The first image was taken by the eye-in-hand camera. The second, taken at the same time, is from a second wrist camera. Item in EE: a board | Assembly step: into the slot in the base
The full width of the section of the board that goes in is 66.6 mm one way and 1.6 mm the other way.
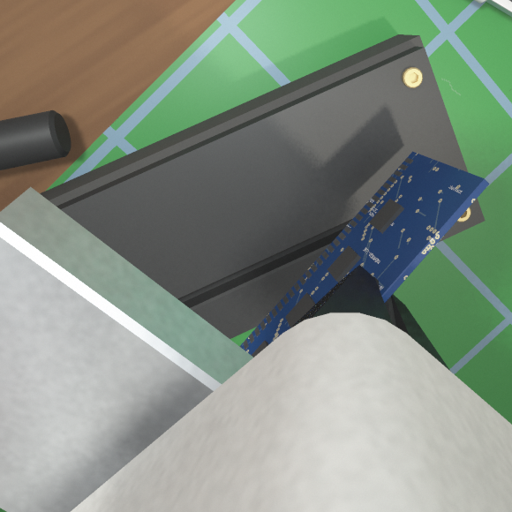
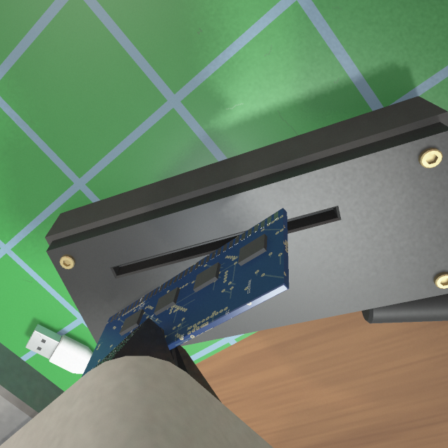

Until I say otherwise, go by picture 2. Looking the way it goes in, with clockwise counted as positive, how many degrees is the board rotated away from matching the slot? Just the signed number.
-23
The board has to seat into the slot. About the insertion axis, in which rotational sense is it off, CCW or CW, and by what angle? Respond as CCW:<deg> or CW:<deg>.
CCW:23
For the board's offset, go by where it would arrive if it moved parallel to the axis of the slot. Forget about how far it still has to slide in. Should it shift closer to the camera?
Yes
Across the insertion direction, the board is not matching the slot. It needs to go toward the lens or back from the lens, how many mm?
Toward the lens, 3.7 mm.
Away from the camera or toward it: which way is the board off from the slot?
away
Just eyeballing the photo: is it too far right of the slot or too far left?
It's too far left.
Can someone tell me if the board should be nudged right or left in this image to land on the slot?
It should be nudged right.
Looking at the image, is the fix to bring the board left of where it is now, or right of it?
The fix is to bring it right.
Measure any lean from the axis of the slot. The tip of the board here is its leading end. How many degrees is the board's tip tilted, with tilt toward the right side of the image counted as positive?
7°
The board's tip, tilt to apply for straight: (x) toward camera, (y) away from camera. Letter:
y
